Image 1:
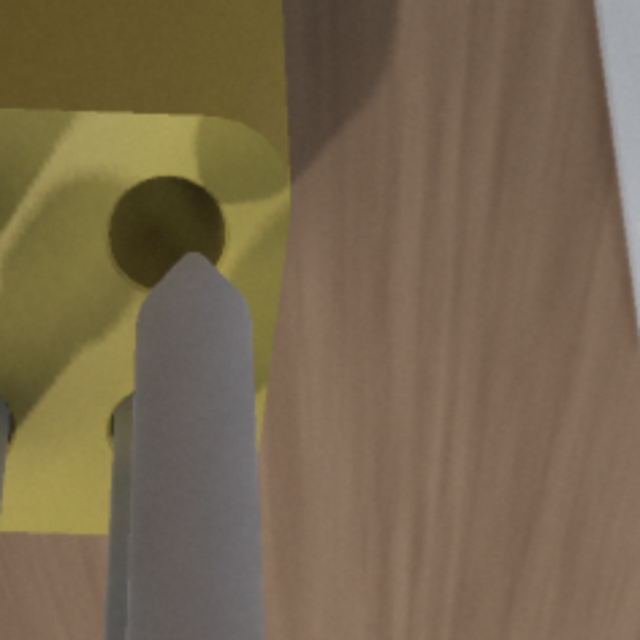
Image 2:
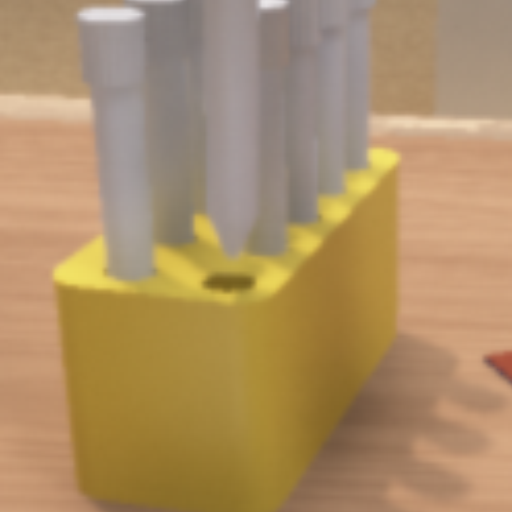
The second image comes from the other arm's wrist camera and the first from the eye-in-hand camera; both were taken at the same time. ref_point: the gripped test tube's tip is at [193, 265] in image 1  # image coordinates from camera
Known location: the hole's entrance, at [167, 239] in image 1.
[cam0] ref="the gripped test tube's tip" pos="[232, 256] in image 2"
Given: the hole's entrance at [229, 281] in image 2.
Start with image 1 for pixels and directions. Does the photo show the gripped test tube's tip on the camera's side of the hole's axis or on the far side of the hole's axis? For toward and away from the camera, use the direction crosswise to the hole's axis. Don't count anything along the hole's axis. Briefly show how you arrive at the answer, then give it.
Image 1: tip at [193, 265], hole at [167, 239]
Image 2: tip at [232, 256], hole at [229, 281]
Let g be the gap along the axis, d the offset away from image 1's camera, and s the offset to the right in image 1
s ≈ 2.6 mm
In image 1 it looks 2.2 mm out along the axis: 0.55 g + 0.84 d - 0.01 s = 2.2
In image 2 it looks 5.3 mm out along the axis: 0.93 g + 0.12 d - 0.34 s = 5.3
Solving: g = 6.9 mm, d = -1.9 mm
So: camera's side

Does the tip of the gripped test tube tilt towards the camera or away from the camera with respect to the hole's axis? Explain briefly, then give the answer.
If it were straight, the gripped test tube would be seen about 34° from end-on
It's seen about 31° from end-on
Its rear end leans 34 - 31 = 3° towards the camera, so its tip points away from the camera
So: away

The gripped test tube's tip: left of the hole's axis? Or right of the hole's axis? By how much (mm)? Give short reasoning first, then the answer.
Tip at [193, 265], hole at [167, 239]
Gap along the axis ≈ 6.9 mm
Pushed straight in, it lands at [193, 220]
Its miss has a component of 26.0 px right
Scale that way ≈ 10.0 px/mm
Offset = 26.0 / 10.0 = 2.6 mm
So: right, 2.6 mm

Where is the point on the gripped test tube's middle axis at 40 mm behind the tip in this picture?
[195, 564]

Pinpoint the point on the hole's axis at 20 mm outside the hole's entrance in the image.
[163, 376]

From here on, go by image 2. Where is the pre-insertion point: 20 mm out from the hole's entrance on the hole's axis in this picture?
[225, 193]

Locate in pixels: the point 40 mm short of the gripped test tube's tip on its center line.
[231, 70]

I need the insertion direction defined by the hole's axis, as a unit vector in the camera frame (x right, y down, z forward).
[-0.03, 0.88, 0.48]

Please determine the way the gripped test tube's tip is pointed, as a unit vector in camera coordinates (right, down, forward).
[-0.07, 0.86, 0.50]

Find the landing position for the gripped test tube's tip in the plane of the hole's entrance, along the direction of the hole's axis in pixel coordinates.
[233, 286]

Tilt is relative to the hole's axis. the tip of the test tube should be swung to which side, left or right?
right

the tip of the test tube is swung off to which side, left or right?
left
